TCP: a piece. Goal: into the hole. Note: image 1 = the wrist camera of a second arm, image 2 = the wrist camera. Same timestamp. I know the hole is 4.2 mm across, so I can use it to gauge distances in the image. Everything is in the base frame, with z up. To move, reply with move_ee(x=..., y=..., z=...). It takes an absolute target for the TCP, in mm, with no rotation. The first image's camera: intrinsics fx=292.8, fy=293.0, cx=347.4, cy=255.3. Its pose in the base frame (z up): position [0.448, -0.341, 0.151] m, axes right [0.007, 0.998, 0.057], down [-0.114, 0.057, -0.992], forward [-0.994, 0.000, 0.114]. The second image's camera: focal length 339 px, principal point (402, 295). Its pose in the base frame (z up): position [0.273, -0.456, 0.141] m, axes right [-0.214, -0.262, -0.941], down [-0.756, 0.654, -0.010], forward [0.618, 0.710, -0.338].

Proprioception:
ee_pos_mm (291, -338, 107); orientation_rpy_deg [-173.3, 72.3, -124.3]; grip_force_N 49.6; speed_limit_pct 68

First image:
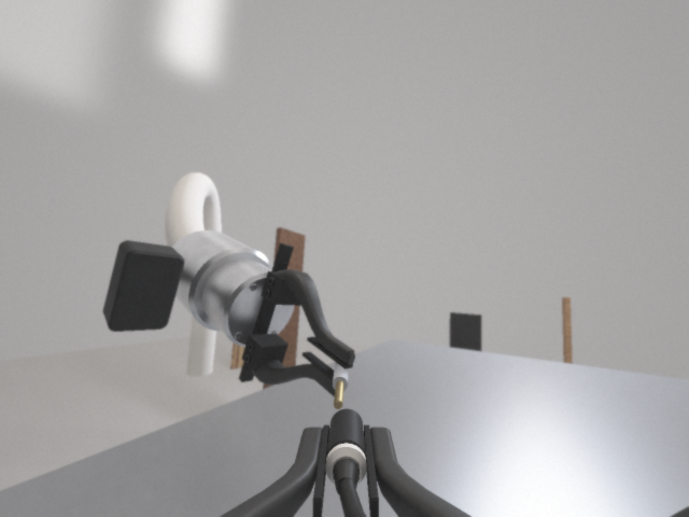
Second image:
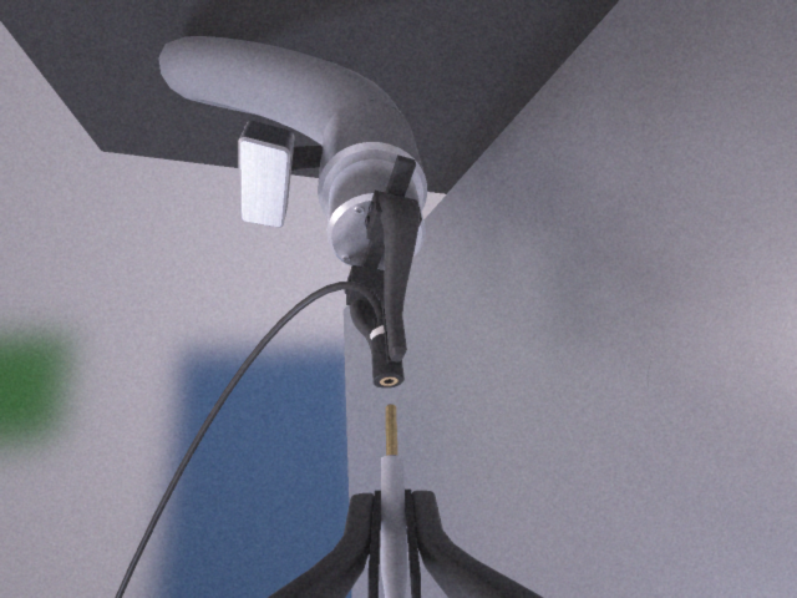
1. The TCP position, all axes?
(291, -338, 107)

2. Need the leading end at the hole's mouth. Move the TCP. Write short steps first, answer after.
Now at (291, -338, 107)
Move by (11, 4, -2)
x: 291 + 11 = 302
y: -338 + 4 = -334
z: 107 - 2 = 105
Final answer: move_ee(x=302, y=-334, z=105)

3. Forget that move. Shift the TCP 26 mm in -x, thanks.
move_ee(x=265, y=-338, z=107)
